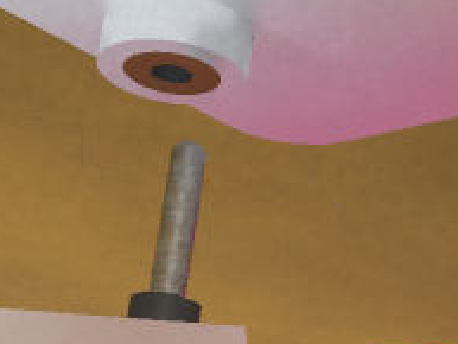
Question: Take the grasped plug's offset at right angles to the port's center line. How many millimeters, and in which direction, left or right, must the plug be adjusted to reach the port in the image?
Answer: 3.3 mm, left
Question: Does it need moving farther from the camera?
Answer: No.
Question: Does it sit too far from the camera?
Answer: Yes.
